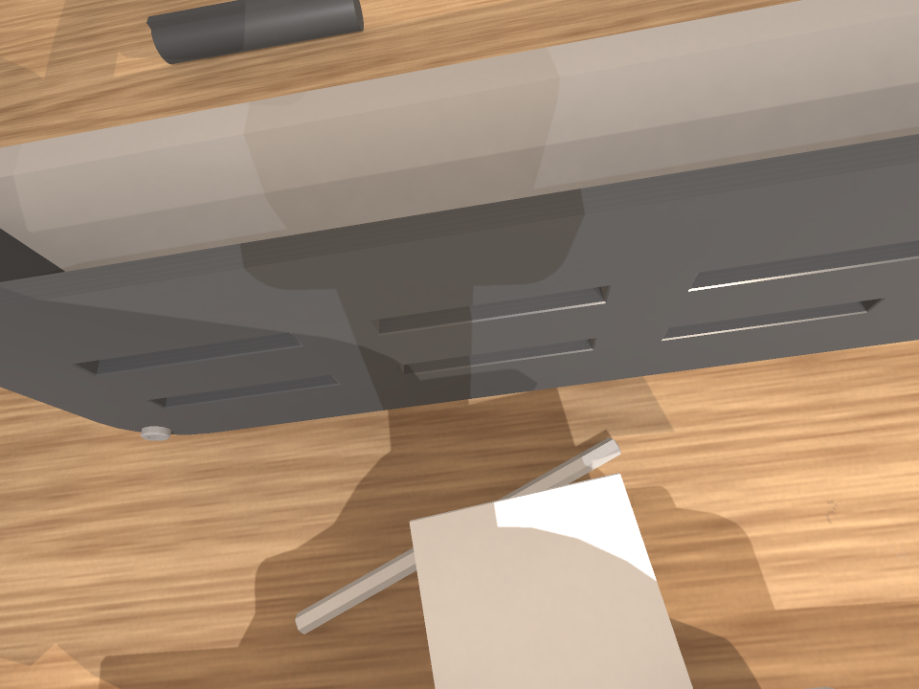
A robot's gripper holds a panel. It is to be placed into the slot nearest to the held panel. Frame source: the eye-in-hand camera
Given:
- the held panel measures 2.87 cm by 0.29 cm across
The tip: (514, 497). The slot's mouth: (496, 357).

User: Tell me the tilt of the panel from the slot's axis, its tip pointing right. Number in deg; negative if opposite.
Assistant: -6

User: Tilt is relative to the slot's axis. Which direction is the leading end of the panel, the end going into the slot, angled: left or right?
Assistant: left

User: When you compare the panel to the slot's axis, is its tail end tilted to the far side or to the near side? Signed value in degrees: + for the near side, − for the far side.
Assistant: -1

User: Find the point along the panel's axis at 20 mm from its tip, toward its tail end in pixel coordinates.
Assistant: (556, 668)

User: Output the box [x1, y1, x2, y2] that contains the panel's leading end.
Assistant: [409, 472, 619, 522]

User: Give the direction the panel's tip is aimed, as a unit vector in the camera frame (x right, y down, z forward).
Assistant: [-0.20, -0.88, 0.42]

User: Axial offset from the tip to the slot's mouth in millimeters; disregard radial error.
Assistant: 20.9 mm

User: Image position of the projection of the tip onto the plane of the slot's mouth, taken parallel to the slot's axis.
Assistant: (495, 357)

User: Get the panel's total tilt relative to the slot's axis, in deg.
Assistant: 6°

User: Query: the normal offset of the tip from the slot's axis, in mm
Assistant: 0.2 mm
